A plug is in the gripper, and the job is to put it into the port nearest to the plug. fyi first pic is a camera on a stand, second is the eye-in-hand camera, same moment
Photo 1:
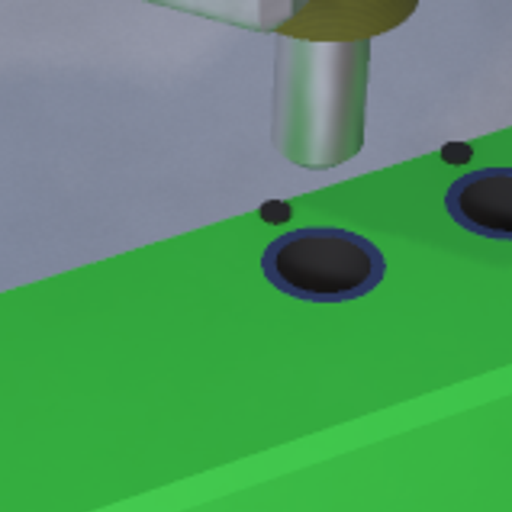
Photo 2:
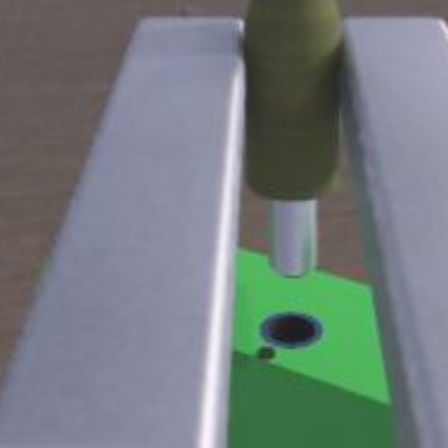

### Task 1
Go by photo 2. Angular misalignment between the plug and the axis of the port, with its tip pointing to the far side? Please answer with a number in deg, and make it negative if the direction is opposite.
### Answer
0

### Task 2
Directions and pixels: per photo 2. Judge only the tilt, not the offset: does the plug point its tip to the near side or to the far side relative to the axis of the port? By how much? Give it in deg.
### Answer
0°

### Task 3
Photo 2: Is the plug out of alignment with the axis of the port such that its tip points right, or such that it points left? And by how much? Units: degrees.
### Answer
0°

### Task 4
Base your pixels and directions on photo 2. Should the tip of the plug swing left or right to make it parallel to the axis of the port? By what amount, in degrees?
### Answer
0°

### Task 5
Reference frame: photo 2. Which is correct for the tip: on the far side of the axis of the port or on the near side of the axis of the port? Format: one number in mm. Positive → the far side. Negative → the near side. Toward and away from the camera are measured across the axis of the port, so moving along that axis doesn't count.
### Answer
-0.9

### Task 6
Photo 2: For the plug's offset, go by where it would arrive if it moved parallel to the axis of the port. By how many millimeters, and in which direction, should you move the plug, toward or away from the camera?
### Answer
0.9 mm away from the camera
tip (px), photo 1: (316, 150)
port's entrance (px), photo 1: (323, 264)
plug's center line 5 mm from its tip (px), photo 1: (320, 78)
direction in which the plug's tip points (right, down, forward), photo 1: [-0.01, 0.69, 0.73]
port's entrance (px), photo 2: (291, 329)
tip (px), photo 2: (292, 270)
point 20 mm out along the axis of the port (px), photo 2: (290, 170)
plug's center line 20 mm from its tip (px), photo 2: (292, 106)
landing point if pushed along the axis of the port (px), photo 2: (292, 334)
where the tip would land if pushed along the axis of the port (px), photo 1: (309, 261)
